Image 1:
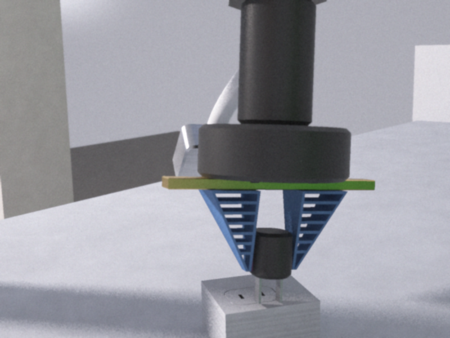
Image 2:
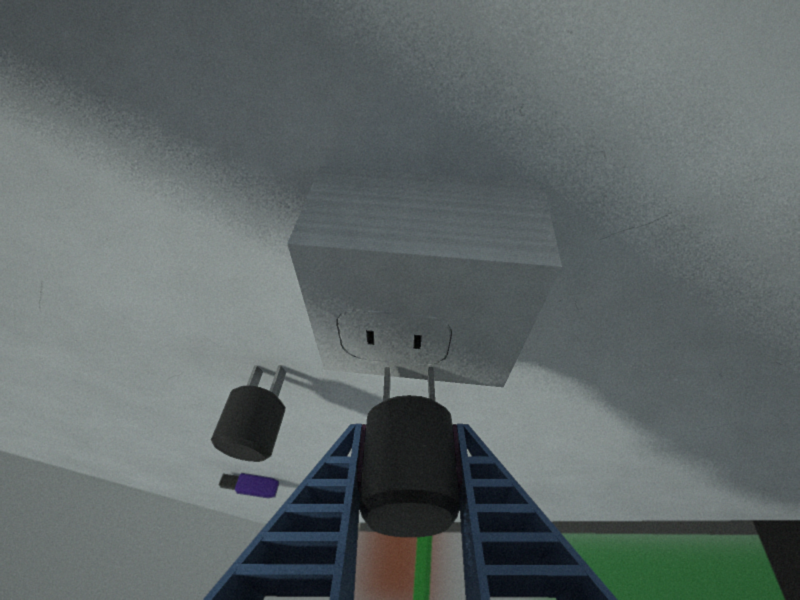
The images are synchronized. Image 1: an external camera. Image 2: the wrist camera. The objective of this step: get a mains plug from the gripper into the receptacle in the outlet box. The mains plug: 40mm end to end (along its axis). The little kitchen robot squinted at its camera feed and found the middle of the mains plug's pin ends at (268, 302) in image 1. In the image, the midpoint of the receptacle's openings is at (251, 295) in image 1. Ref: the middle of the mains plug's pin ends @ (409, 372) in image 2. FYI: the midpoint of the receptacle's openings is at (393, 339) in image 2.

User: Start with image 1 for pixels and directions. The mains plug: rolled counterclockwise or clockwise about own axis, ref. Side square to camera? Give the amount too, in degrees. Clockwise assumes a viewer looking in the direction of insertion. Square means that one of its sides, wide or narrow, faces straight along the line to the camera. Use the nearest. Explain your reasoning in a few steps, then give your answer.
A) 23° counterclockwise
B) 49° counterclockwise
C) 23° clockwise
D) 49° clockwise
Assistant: Across its leading end, its midline runs from (256, 302) to (279, 301)
Square to the camera, that would run from (255, 301) to (281, 302)
So it's rolled about 23° counterclockwise
So: A

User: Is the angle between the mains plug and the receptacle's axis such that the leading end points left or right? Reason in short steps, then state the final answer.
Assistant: Leading end at (268, 302)
30 mm back along its center line: (270, 248)
If it were straight, that would be at (267, 250)
The difference has a component of 2.4 px right
At about 1.81 px/mm, that's 2.4 / 1.81 = 1.3 mm
Its back end leans asin(1.3 / 30) = 2° that way, so its leading end points left
So: Left

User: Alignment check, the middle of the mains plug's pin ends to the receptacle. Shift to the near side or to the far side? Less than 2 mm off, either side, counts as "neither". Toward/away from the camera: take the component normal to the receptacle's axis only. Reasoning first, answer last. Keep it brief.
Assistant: Image 1: leading end at (268, 302), receptacle at (251, 295)
Image 2: leading end at (409, 372), receptacle at (393, 339)
Let g be the gap along the axis, d the offset away from image 1's camera, and s the offset to the right in image 1
s ≈ 9.4 mm
In image 1 it looks -3.9 mm out along the axis: 0.93 g + 0.38 d - 0.01 s = -3.9
In image 2 it looks 9.0 mm out along the axis: 0.84 g - 0.53 d + 0.14 s = 9.0
Solving: g = 1.1 mm, d = -12.7 mm
So: Far side

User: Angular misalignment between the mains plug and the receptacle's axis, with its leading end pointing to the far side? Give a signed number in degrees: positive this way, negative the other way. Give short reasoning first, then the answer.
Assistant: Leading end at (268, 302)
30 mm back along its center line: (270, 248)
If it were straight, that would be at (267, 250)
The difference has a component of 2.5 px to the far side
At about 0.57 px/mm, that's 2.5 / 0.57 = 4.4 mm
Its back end leans asin(4.4 / 30) = 8° that way, so its leading end points to the near side
So: -8

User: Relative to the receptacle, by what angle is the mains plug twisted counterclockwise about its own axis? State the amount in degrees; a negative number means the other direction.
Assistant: 2

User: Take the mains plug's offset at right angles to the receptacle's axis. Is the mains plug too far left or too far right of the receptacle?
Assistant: right

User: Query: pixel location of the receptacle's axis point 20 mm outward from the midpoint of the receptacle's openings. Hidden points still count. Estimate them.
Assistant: (251, 262)

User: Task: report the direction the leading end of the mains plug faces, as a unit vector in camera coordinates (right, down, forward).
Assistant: [-0.03, 1.00, 0.04]

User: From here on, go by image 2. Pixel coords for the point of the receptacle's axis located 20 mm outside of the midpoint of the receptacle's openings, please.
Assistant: (384, 410)

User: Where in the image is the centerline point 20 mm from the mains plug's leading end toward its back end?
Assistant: (409, 436)

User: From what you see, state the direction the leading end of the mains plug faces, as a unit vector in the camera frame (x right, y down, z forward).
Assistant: [0.00, -0.70, 0.72]

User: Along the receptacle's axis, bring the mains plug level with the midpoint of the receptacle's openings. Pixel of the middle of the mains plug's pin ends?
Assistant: (409, 369)

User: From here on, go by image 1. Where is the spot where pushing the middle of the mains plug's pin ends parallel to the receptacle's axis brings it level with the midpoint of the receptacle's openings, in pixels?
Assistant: (268, 304)

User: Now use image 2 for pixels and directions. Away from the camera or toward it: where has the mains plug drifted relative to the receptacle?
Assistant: Away from it

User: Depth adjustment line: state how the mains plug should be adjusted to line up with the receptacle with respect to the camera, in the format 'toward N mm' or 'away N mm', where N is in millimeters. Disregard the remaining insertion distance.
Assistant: toward 14.9 mm
